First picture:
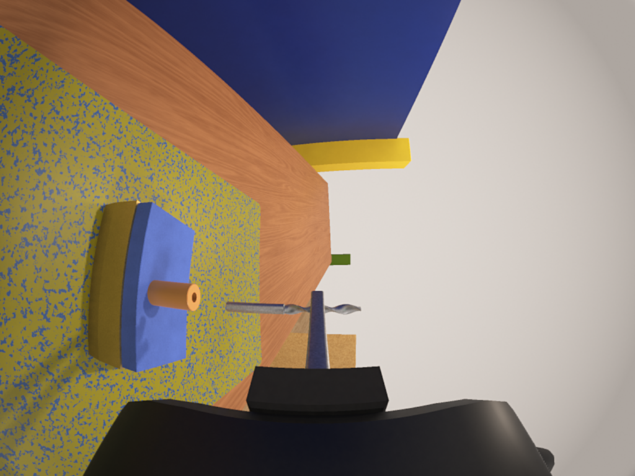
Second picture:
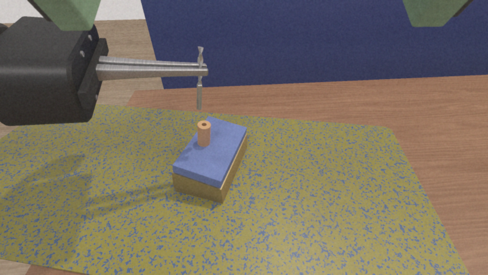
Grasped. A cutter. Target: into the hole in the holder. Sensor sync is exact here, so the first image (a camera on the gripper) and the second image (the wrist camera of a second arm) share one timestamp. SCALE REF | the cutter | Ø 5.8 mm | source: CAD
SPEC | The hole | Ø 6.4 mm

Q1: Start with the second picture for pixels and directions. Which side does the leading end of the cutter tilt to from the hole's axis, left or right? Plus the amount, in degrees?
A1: 1° left

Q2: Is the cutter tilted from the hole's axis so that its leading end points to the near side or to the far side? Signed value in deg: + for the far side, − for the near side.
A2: 0

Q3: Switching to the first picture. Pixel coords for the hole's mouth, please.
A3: [194, 297]

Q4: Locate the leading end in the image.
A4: [226, 306]

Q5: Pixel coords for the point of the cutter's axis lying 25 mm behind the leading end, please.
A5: [270, 308]

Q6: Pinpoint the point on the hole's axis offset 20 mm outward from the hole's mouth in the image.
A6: [223, 300]

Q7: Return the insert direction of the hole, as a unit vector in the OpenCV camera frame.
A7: [-1.00, -0.01, 0.02]

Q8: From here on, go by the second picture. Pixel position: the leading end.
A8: [198, 108]

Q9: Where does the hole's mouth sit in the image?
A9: [204, 124]

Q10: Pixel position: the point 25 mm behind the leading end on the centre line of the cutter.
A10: [199, 90]

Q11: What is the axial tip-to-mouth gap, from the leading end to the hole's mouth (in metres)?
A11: 0.0247

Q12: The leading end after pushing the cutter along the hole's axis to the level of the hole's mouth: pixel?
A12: [199, 124]

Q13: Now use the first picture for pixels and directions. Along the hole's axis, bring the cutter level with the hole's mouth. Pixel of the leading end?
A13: [189, 302]
